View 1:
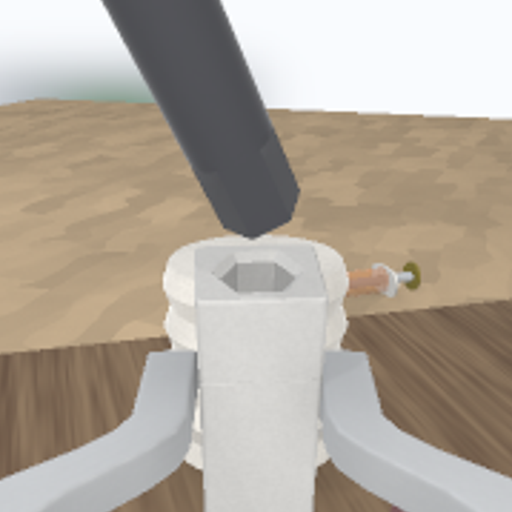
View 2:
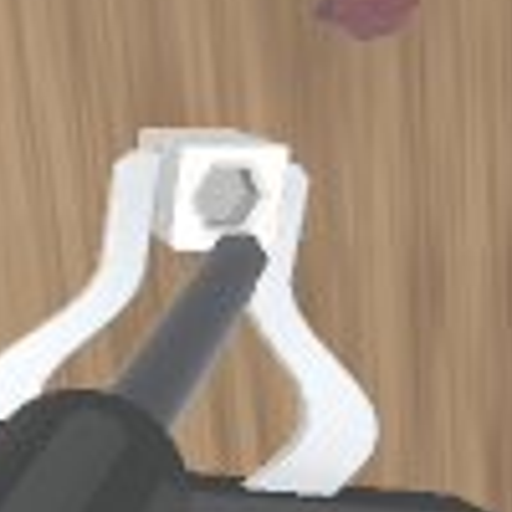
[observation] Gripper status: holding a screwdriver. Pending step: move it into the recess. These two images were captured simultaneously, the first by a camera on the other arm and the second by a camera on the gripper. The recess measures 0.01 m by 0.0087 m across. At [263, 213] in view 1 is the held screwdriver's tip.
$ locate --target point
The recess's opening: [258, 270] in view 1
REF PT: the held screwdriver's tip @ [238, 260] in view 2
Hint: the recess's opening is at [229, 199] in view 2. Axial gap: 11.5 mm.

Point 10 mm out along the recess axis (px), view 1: [259, 198]
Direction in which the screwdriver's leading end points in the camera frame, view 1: [0.36, 0.61, 0.71]
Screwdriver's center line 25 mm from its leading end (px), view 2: [198, 320]
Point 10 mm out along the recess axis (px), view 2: [243, 206]
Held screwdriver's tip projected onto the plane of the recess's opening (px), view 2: [222, 250]
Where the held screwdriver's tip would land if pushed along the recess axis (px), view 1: [262, 300]
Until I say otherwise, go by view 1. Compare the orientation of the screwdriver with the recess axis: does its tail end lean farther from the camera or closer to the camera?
Closer
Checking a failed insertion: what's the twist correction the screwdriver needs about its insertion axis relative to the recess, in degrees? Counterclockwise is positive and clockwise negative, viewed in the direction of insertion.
-8°
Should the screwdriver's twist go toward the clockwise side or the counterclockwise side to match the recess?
clockwise
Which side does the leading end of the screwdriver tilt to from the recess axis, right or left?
Right
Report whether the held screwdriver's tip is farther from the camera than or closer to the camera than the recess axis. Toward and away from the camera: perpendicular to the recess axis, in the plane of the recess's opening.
Closer
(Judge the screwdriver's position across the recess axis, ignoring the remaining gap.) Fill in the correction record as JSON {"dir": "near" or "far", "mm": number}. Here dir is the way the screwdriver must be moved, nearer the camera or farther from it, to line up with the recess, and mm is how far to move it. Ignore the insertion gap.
{"dir": "far", "mm": 7}
